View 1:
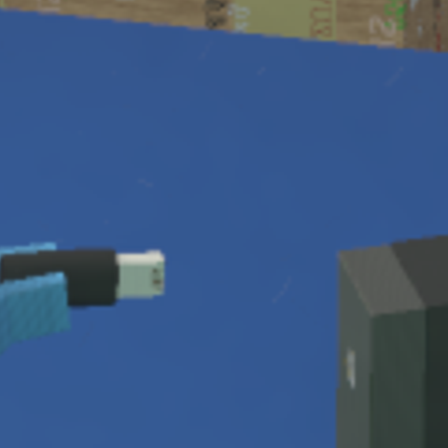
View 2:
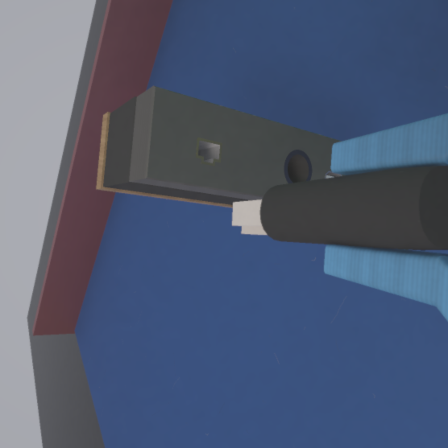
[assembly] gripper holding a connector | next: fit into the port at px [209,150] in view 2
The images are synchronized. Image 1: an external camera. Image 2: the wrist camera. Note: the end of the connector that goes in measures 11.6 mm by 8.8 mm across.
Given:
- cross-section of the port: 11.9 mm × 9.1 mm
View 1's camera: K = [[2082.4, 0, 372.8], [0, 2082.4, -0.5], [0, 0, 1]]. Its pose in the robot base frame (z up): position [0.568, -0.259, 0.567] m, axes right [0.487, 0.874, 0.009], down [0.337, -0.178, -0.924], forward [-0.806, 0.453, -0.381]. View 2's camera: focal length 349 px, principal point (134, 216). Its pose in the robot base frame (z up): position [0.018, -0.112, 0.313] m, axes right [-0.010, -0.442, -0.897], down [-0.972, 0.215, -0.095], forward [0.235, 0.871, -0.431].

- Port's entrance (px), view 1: (351, 366)
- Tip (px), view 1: (162, 273)
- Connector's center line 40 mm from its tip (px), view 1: (33, 280)
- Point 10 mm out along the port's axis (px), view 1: (319, 371)
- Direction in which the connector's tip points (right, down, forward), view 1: [0.95, -0.01, 0.31]
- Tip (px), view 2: (248, 215)
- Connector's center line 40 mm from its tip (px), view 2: (390, 210)
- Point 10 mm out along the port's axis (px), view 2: (223, 146)
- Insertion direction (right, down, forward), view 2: [-0.43, -0.01, 0.90]
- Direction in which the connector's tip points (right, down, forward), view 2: [-0.34, 0.02, 0.94]
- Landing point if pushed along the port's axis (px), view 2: (159, 214)
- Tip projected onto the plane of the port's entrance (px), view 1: (325, 252)

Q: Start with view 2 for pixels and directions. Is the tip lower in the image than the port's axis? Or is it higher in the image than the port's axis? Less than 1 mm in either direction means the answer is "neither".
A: Lower

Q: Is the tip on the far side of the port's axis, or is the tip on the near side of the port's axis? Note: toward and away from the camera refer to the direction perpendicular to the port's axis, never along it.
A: Near side

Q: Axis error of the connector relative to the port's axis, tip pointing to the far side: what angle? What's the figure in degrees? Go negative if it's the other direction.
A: 5.2

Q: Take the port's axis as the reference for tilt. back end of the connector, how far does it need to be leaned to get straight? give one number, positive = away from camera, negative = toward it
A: +5.2°

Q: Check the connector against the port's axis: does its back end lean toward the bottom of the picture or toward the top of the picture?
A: Up

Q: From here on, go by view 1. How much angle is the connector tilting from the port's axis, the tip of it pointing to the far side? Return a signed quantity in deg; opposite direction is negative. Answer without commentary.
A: 4.1

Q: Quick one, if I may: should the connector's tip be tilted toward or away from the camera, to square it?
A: Toward
